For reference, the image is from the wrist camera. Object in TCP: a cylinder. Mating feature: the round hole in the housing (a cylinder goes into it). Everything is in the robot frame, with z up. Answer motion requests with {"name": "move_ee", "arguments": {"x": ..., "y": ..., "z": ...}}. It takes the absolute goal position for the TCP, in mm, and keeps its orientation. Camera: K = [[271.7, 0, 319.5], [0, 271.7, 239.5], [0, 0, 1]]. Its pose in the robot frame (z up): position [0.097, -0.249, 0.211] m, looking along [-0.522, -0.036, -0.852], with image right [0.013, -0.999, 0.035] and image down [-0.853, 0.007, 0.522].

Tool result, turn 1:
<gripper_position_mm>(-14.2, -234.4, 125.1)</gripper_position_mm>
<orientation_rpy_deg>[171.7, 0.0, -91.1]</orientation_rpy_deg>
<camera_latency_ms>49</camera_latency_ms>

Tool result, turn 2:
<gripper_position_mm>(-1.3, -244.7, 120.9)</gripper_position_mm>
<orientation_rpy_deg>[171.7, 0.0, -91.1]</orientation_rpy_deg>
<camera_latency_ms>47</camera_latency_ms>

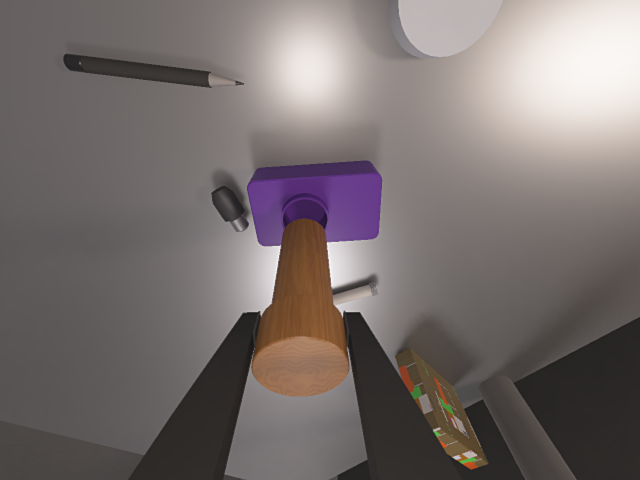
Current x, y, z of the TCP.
(-1.3, -244.7, 120.9)
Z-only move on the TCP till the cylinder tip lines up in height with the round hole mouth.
{"name": "move_ee", "arguments": {"x": -1.3, "y": -244.7, "z": 113.5}}
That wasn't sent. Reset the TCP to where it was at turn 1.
{"name": "move_ee", "arguments": {"x": -14.2, "y": -234.4, "z": 125.1}}
